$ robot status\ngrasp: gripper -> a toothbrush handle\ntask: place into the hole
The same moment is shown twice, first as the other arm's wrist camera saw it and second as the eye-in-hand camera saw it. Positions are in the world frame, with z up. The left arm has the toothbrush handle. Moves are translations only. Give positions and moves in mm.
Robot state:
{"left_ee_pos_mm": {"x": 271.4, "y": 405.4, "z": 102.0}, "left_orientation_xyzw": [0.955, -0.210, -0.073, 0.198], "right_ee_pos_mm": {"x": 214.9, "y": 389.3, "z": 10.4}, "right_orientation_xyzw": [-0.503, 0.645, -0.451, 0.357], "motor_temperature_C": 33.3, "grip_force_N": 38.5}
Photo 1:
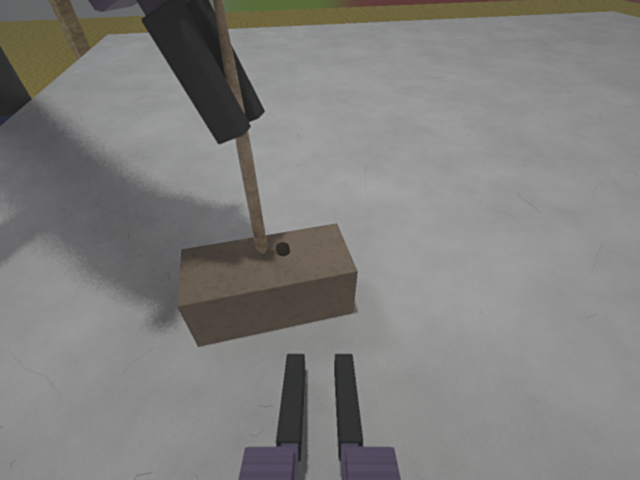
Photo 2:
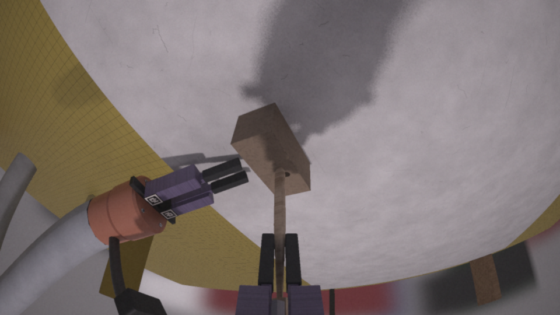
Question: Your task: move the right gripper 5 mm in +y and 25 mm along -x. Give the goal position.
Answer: {"x": 189.9, "y": 394.3, "z": 10.4}

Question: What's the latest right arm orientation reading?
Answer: [-0.503, 0.645, -0.451, 0.357]
